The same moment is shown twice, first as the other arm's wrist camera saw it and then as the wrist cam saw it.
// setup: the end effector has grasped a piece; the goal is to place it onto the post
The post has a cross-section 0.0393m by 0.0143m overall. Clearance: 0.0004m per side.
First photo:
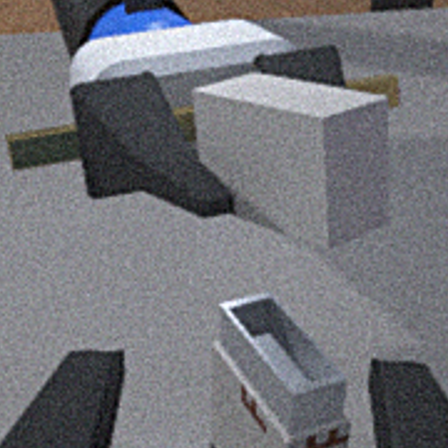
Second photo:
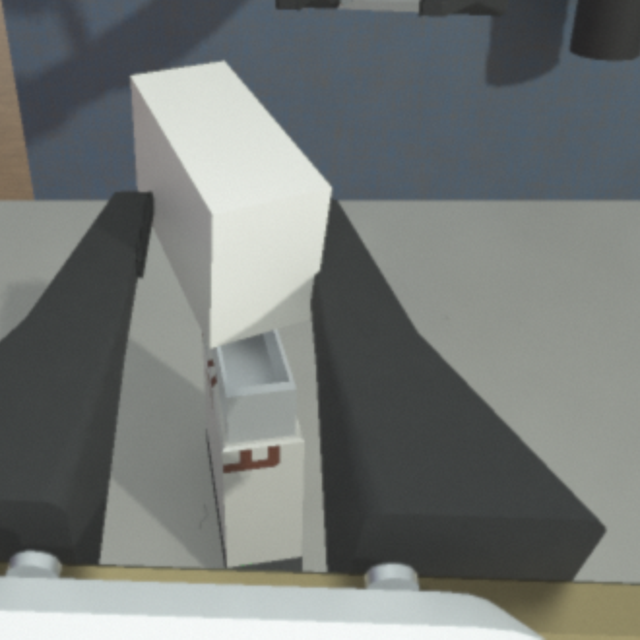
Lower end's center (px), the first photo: x=293, y=215
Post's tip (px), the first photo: x=280, y=339
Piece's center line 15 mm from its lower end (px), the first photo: x=289, y=154
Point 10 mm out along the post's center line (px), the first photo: x=282, y=306
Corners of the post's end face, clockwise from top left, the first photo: x=220, y=303, x=270, y=291, x=347, y=378, x=293, y=395
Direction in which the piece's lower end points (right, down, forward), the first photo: [0.08, 0.89, 0.45]
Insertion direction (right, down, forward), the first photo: [-0.03, 0.81, 0.59]
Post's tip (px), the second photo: x=246, y=332
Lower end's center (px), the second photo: x=216, y=251
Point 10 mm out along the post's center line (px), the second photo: x=245, y=295
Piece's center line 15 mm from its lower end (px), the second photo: x=217, y=190
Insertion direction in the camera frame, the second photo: [0.03, 0.91, 0.42]
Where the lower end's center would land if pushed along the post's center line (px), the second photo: x=221, y=364
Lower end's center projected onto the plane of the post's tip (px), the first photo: x=287, y=311

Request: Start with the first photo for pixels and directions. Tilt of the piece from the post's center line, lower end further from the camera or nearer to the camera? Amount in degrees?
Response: 8.8° nearer

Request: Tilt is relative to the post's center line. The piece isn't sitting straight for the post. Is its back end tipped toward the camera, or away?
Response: Away

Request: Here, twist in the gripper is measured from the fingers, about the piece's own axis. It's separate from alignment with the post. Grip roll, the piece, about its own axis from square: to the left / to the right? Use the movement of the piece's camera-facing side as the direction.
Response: Right

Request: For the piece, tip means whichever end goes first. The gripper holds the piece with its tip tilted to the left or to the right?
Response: The tip is tilted to the right.

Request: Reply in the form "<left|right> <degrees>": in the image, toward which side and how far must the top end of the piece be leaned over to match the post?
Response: right 7.1

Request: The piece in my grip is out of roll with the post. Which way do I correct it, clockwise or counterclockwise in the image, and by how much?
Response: Clockwise, by 13.9°.

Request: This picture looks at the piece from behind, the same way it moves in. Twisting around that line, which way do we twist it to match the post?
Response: Clockwise.

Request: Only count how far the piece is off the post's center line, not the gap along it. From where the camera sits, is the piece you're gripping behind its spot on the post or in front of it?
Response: Behind

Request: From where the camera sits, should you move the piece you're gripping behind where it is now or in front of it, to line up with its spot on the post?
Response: In front

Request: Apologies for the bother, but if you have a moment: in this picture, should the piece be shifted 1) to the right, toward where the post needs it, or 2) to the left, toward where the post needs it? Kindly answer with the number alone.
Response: 2
